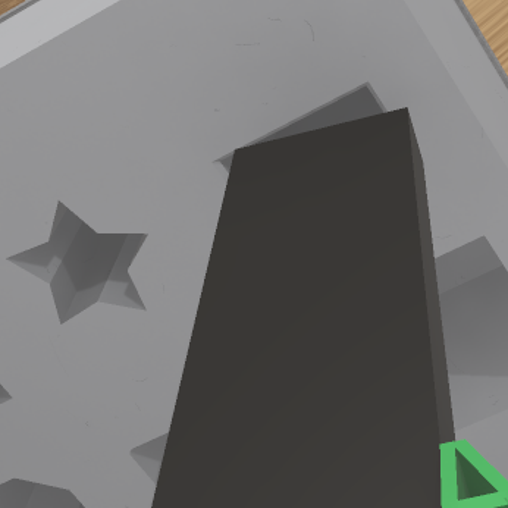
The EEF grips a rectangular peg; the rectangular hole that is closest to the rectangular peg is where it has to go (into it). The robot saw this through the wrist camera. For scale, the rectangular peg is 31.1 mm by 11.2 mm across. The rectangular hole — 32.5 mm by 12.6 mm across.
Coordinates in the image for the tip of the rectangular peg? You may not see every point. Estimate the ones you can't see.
(329, 152)
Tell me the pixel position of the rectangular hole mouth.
(309, 152)
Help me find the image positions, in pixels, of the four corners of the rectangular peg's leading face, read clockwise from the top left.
(244, 150), (402, 111), (414, 154), (259, 191)
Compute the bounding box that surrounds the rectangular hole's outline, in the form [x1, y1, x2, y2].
[218, 87, 400, 213]
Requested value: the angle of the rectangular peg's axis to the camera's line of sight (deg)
30
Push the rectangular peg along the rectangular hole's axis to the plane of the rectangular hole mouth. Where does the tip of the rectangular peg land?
(333, 124)
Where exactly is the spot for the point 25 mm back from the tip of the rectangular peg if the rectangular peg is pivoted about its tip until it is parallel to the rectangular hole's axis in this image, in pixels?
(317, 236)
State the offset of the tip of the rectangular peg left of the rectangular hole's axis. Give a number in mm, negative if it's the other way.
-4
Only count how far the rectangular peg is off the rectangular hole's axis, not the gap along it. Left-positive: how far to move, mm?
4 mm
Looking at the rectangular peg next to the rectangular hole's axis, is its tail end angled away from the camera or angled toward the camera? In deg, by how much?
1° toward
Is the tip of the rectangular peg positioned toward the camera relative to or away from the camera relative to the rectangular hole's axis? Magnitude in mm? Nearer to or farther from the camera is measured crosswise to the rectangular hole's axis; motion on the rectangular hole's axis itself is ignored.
7 mm toward
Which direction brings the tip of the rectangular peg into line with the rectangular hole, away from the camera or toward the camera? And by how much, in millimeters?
7 mm away
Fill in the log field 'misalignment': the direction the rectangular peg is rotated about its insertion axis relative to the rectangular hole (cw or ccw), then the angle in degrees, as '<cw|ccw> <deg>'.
cw 16
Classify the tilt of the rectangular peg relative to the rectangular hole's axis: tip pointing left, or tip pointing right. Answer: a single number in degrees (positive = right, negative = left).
-3
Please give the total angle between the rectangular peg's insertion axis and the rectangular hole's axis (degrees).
3
